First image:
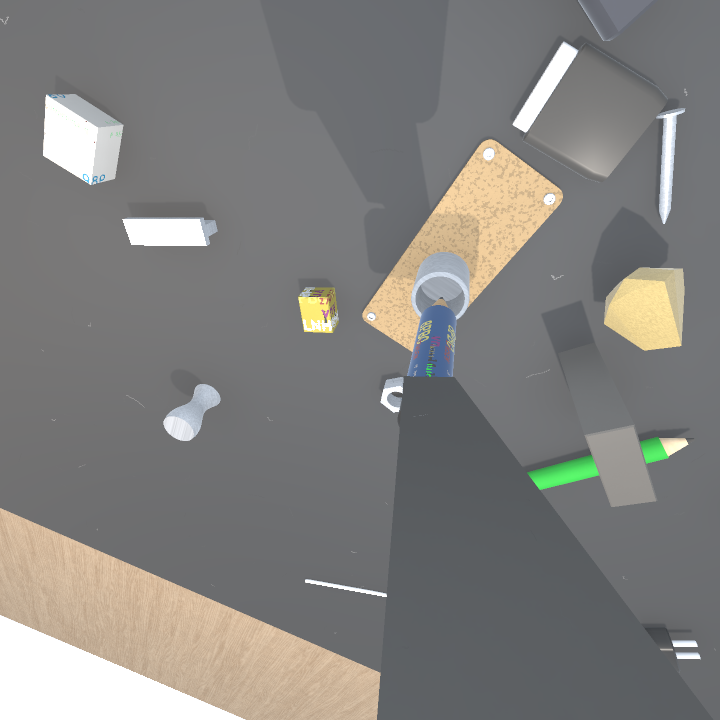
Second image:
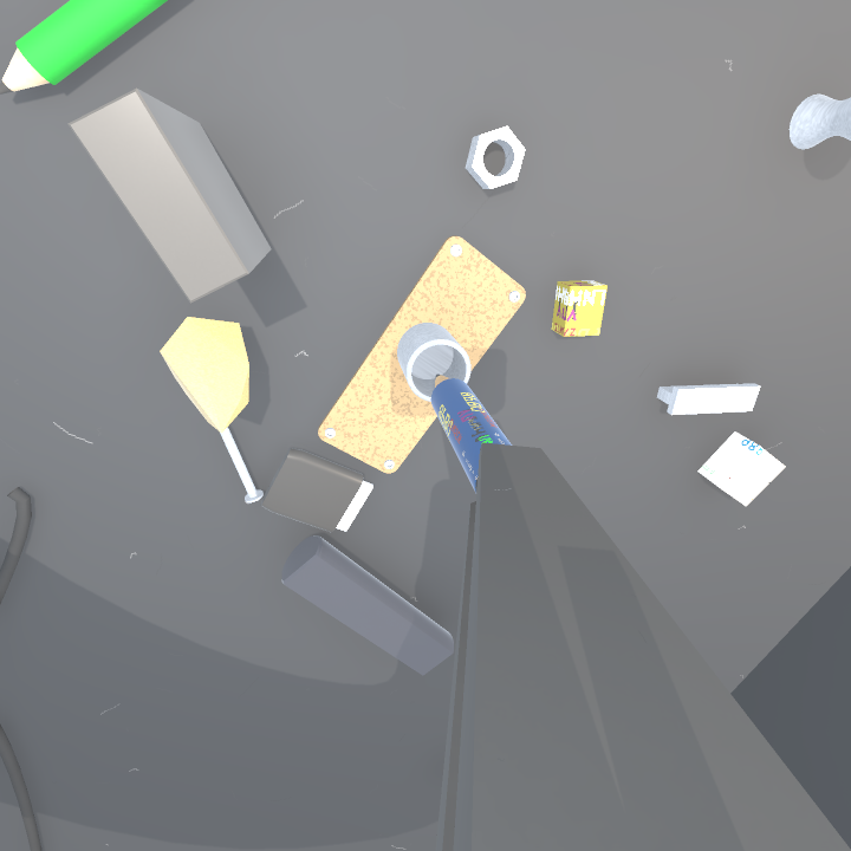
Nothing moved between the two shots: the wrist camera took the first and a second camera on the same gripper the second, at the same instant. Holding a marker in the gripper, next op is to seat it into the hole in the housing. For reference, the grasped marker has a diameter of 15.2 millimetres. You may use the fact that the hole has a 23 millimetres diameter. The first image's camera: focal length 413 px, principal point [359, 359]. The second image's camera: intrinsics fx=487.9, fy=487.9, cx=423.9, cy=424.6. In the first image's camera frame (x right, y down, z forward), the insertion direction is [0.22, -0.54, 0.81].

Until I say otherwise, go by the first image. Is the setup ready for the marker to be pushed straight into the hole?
Yes. It's lined up and straight, so push it straight in.

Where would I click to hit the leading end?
[441, 298]

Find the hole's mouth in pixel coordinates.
[439, 299]

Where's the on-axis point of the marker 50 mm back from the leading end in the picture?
[433, 353]

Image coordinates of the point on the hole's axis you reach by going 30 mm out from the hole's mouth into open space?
[435, 329]

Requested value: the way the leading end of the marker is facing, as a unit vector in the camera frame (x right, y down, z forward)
[0.22, -0.53, 0.82]

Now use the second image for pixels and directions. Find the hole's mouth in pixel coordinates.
[439, 372]

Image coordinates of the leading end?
[437, 375]

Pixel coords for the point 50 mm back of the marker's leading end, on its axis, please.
[470, 429]

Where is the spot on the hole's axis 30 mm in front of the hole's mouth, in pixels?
[457, 399]

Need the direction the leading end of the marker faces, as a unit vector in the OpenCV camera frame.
[-0.19, -0.43, 0.88]

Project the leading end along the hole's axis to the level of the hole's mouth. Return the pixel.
[437, 374]

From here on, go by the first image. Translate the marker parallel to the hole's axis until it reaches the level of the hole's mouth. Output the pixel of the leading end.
[441, 297]
